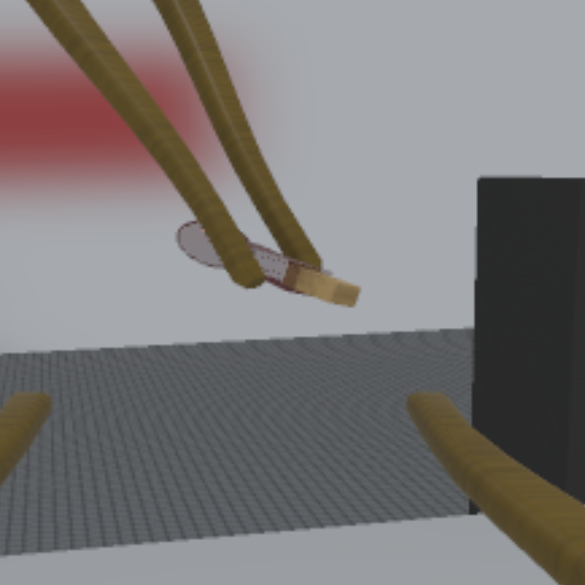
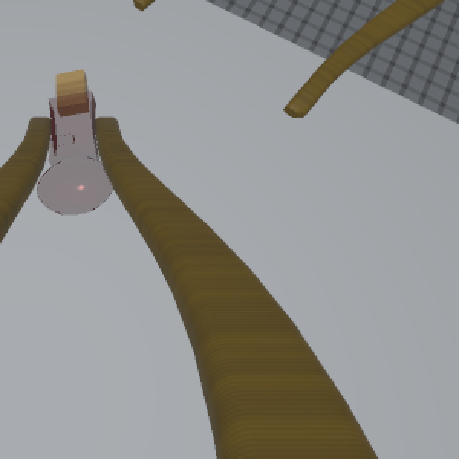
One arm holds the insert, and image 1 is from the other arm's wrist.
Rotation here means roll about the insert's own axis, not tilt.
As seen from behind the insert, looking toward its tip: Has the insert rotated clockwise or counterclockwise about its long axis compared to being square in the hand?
counterclockwise
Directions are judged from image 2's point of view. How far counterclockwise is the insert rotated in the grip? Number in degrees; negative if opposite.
14
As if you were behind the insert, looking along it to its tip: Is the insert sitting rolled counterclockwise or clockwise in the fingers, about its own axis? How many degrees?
counterclockwise, 14°
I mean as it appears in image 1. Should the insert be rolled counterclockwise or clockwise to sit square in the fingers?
counterclockwise
